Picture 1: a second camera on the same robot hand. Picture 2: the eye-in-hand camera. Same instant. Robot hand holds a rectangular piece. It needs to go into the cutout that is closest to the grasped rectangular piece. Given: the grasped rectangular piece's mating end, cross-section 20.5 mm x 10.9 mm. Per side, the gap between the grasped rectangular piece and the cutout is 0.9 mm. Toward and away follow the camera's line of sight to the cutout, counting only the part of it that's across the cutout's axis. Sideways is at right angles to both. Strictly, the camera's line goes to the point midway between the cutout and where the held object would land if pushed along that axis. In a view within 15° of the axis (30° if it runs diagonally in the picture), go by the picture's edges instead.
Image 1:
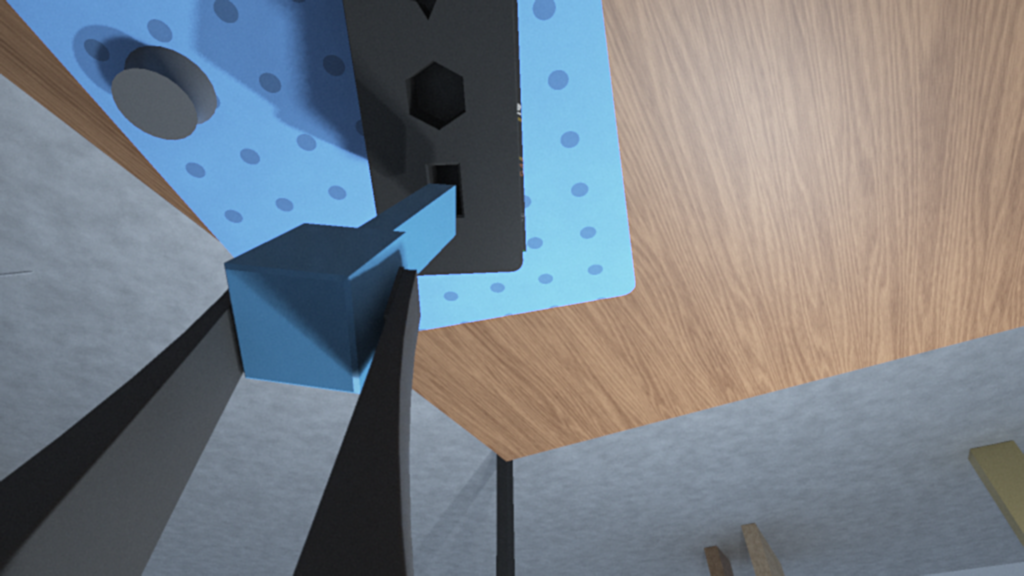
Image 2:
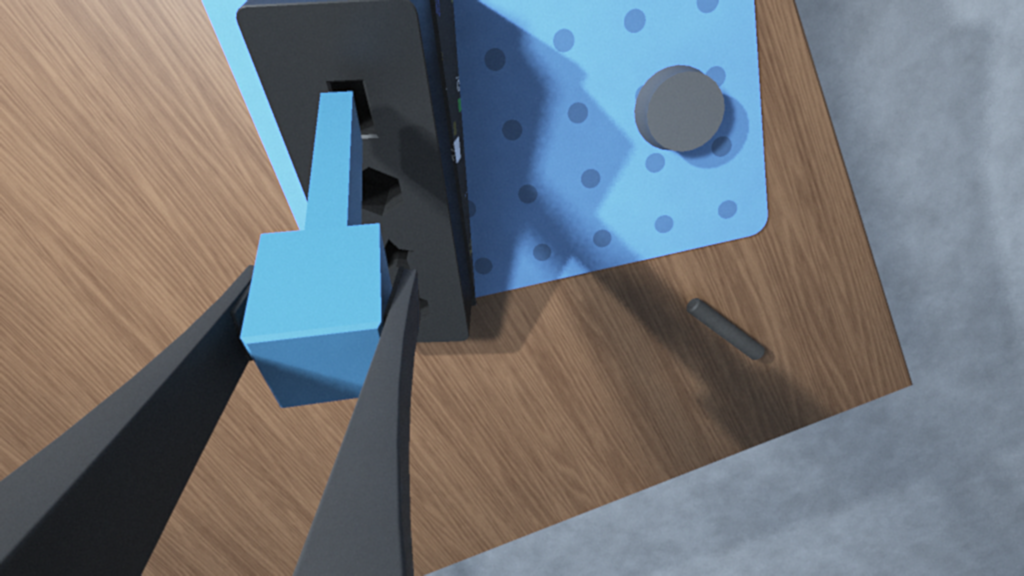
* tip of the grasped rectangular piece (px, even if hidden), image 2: [342, 117]
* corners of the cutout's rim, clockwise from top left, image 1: [427, 166], [457, 164], [462, 215], [433, 216]
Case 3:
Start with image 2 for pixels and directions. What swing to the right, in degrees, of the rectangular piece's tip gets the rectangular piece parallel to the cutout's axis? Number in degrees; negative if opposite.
10
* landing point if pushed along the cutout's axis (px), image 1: [446, 200]
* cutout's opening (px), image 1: [445, 191]
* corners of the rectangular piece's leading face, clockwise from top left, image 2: [324, 94], [350, 92], [359, 138], [335, 139]
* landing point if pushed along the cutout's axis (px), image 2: [350, 101]
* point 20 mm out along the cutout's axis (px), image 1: [439, 204]
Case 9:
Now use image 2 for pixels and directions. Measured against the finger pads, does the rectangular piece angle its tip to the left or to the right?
left
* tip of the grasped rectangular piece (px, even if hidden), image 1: [443, 208]
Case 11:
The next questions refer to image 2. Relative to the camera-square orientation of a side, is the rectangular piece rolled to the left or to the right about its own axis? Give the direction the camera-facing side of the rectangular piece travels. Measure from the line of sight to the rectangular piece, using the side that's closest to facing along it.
left
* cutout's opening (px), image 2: [353, 110]
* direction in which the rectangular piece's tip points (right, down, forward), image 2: [-0.18, -0.73, 0.66]
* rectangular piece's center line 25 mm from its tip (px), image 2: [340, 155]
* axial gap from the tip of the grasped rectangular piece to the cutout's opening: 13 mm
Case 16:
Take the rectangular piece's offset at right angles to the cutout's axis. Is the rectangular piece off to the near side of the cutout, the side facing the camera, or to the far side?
near
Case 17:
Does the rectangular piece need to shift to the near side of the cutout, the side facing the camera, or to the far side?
far
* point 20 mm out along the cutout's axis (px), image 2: [341, 136]
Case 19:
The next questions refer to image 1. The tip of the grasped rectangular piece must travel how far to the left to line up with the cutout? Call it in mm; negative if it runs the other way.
2
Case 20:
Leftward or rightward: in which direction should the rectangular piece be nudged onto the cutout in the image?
Leftward
